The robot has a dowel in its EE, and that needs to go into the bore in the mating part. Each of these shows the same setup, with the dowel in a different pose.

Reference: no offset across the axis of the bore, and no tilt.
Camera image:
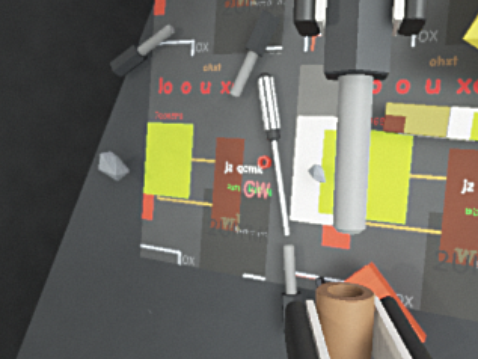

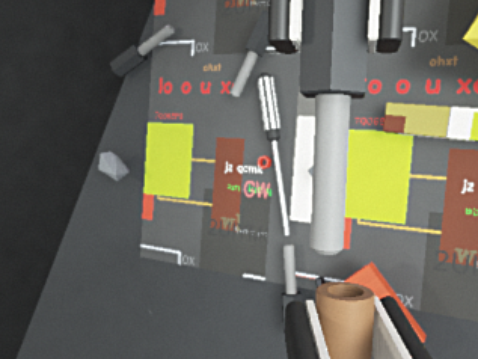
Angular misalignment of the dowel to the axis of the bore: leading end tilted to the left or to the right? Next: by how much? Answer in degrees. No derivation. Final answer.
0°

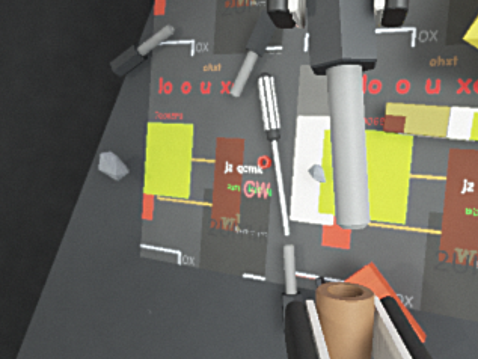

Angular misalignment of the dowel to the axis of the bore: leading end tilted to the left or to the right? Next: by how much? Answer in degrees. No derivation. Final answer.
6° right

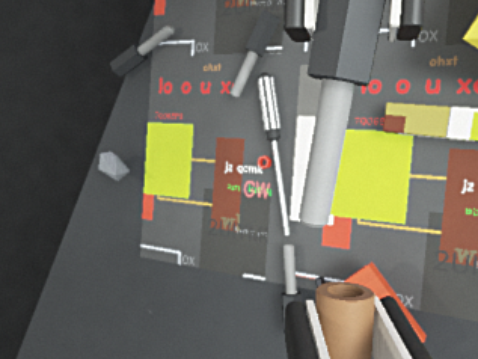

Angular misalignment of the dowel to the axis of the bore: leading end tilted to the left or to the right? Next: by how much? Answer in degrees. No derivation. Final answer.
8° left

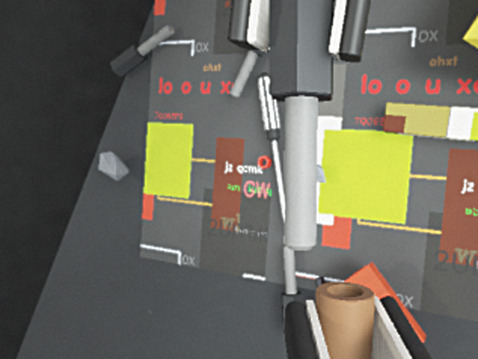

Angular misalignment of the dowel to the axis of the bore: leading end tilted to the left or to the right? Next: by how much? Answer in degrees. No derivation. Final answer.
2° right

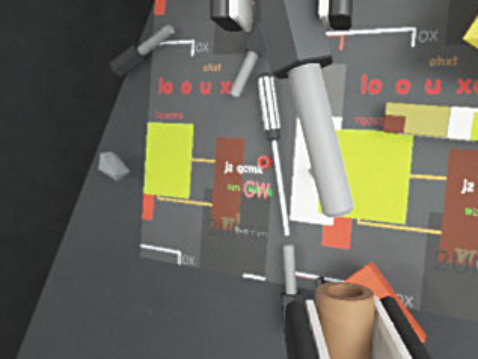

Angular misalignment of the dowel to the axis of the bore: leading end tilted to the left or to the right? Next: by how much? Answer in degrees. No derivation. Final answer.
16° right

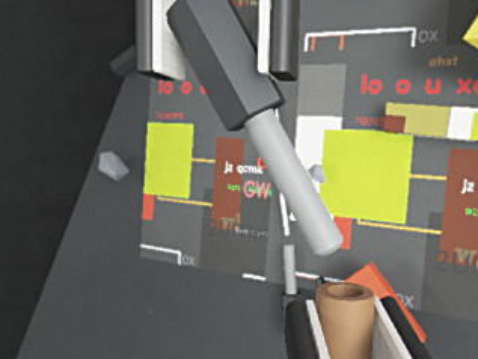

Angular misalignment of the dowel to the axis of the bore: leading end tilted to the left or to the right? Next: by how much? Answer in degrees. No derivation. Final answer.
31° right
